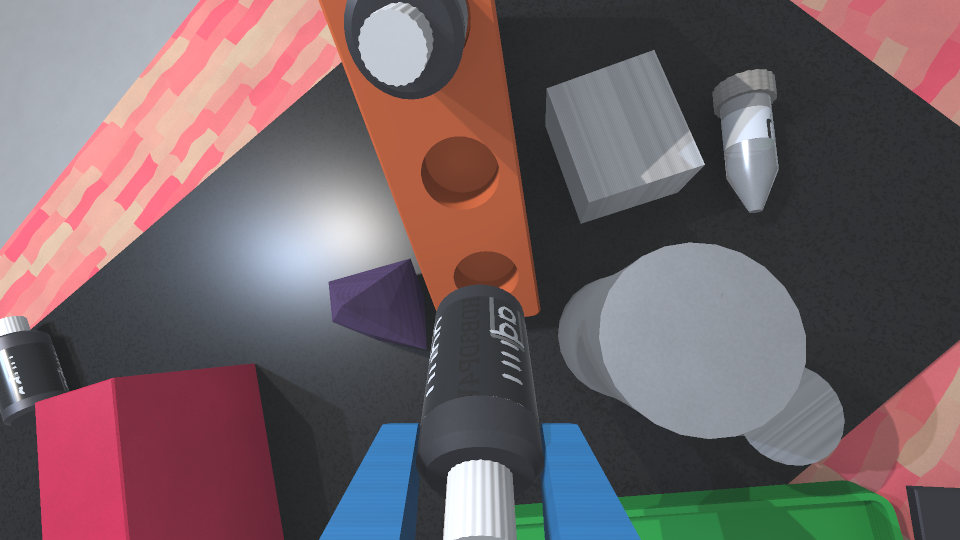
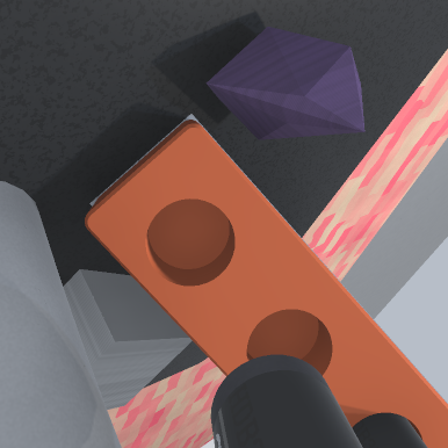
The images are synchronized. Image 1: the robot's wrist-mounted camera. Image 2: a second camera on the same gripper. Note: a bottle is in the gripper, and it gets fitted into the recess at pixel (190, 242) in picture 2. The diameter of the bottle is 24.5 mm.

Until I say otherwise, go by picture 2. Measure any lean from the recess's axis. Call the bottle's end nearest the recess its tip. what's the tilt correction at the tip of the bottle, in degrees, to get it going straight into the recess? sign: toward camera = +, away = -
-3°
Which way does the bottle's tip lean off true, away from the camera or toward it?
Toward
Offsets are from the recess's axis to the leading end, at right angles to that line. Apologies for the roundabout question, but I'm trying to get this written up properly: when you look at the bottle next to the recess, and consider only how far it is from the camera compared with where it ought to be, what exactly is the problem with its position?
It's too far from the camera
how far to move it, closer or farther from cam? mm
closer, 21.7 mm
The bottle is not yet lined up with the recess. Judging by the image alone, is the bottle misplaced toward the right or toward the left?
Toward the right
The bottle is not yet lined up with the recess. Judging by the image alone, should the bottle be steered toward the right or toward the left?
Toward the left
